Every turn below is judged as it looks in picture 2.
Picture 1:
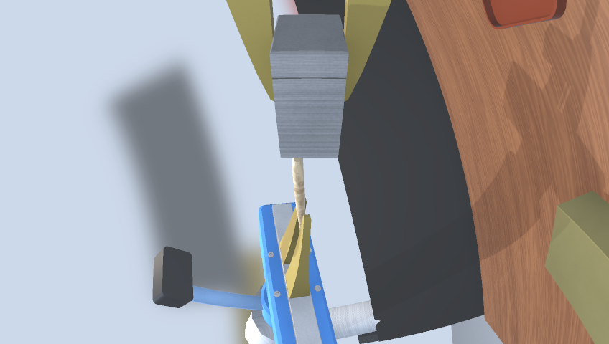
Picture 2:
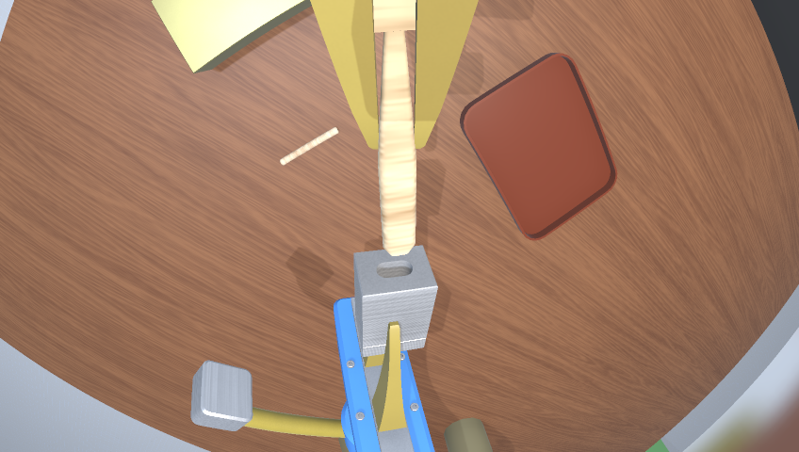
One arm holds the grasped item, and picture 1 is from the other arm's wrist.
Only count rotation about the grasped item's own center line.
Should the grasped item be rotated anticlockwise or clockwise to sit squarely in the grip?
Clockwise
